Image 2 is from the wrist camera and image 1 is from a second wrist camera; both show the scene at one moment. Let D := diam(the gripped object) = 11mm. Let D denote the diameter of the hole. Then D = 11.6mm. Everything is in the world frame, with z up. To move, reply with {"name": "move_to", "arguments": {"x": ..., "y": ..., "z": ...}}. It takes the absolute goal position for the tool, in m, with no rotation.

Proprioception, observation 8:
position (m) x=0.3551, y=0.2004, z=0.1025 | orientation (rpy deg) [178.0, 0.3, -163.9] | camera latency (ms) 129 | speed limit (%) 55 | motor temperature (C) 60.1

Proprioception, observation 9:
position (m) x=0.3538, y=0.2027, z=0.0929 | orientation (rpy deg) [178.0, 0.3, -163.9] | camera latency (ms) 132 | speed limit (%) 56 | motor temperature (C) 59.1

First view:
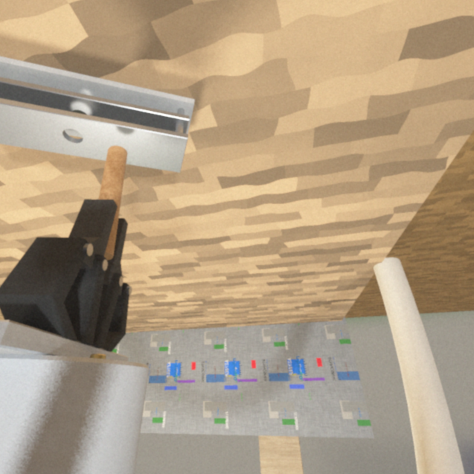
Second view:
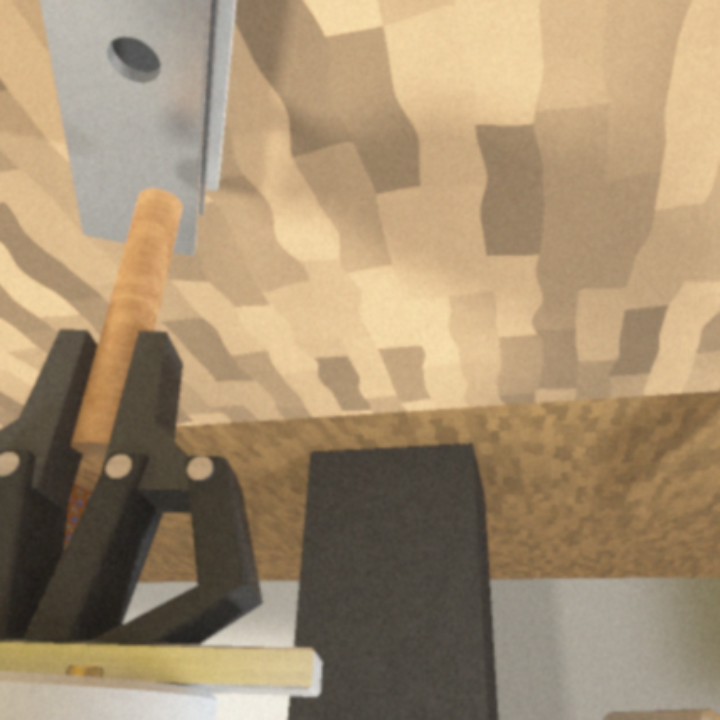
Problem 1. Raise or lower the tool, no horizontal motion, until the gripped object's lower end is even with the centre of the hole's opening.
{"name": "move_to", "arguments": {"x": 0.3538, "y": 0.2027, "z": 0.0784}}
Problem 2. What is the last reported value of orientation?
[178.0, 0.3, -163.9]
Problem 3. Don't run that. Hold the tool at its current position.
{"name": "move_to", "arguments": {"x": 0.3538, "y": 0.2027, "z": 0.0929}}
